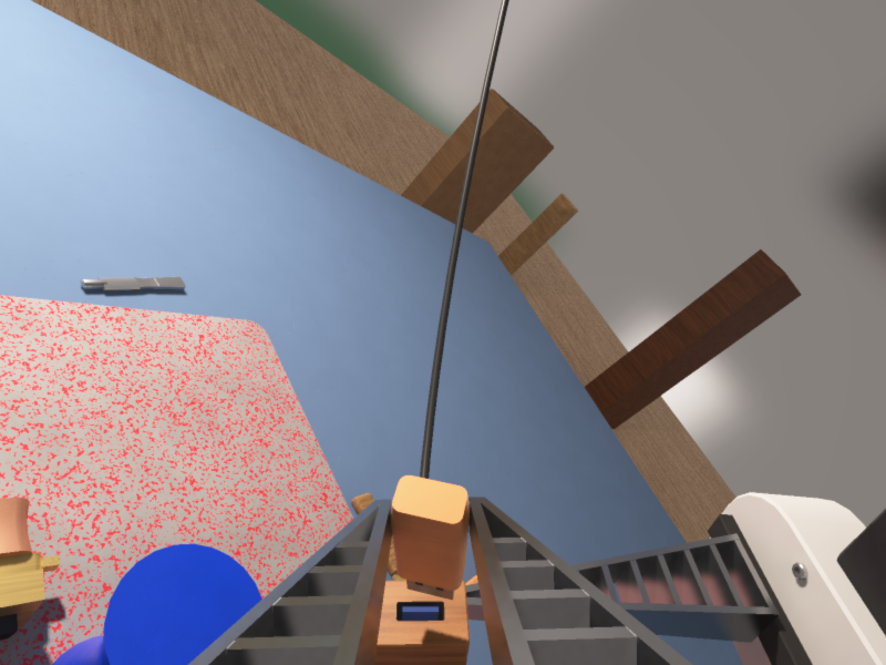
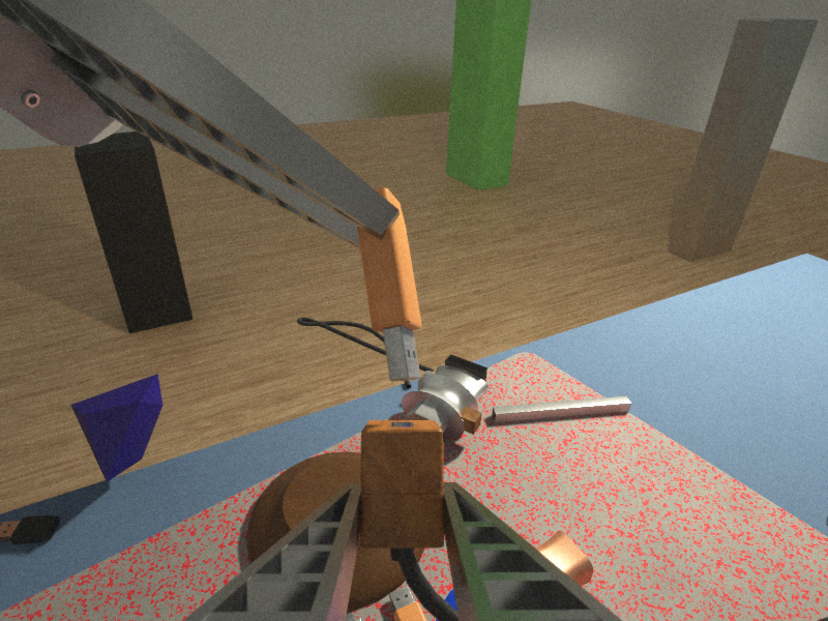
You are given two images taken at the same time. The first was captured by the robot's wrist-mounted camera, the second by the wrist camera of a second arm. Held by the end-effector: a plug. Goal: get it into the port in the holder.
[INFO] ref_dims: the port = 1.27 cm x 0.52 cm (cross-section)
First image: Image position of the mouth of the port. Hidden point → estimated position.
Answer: x=420, y=611

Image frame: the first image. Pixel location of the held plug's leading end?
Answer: x=431, y=586

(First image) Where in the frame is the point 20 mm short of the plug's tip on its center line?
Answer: x=431, y=552

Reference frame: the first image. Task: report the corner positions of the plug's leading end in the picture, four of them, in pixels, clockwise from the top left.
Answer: x=411, y=571, x=456, y=582, x=452, y=600, x=406, y=589

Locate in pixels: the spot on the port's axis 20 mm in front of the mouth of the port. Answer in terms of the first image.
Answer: x=422, y=568

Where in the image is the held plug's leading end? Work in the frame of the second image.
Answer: x=406, y=379

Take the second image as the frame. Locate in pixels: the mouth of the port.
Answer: x=402, y=424

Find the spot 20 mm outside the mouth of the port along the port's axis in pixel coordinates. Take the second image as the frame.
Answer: x=402, y=339

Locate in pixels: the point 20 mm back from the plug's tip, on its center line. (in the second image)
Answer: x=393, y=296

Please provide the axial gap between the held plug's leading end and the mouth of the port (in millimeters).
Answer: 10.5 mm

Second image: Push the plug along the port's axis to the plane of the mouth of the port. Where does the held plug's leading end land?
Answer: x=406, y=425

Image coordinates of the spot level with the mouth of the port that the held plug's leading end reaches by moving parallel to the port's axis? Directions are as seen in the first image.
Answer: x=430, y=607

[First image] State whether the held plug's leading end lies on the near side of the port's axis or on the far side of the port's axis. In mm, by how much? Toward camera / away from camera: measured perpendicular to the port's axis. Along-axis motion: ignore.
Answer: Far side, 1.1 mm

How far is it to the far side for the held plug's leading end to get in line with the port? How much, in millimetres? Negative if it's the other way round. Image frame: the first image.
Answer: -1.1

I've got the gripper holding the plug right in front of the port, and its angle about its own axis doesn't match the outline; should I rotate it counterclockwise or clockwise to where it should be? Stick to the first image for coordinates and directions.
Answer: Rotate it 15° counterclockwise.

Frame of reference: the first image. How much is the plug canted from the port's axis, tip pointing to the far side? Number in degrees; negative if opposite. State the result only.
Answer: 9

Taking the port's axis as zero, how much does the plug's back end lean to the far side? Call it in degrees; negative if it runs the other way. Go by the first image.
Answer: -9

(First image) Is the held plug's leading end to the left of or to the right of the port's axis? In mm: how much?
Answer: Right, 2.6 mm

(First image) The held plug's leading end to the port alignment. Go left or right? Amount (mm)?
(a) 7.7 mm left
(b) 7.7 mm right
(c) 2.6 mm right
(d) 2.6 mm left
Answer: d

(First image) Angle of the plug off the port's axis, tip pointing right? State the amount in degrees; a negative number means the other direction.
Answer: 2

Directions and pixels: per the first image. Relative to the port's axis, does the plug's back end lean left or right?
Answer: Left

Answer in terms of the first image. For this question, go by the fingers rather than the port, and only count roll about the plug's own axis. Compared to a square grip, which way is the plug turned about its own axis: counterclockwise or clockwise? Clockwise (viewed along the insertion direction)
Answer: Clockwise

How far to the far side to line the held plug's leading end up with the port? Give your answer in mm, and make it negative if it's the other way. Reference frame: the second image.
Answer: 2.7

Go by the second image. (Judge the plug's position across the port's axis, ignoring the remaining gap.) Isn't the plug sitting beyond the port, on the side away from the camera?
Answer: No
